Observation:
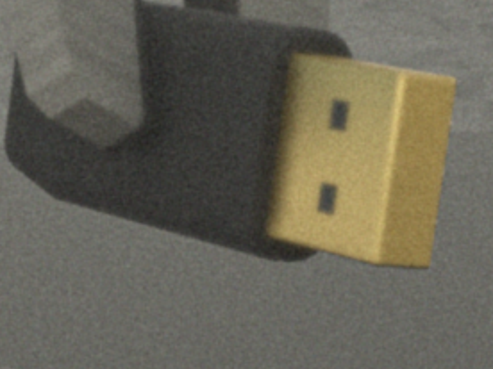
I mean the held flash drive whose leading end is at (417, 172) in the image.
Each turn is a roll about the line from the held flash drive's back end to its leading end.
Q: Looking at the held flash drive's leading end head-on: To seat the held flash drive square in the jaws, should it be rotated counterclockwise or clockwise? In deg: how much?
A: clockwise, 19°
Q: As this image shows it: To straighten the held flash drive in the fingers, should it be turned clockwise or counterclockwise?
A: clockwise
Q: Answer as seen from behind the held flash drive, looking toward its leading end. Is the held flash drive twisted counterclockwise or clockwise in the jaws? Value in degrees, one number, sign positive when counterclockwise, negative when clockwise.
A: -19
